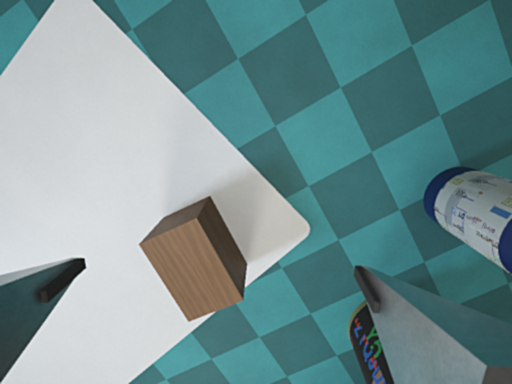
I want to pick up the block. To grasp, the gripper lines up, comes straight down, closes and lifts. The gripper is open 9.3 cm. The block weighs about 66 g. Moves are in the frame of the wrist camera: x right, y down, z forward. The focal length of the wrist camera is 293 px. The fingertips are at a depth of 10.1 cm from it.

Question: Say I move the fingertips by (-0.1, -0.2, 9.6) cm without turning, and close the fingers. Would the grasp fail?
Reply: Yes

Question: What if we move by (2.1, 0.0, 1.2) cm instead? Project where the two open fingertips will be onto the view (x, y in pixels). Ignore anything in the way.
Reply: (157, 255) and (398, 262)

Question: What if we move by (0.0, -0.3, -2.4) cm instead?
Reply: (33, 273) and (385, 284)
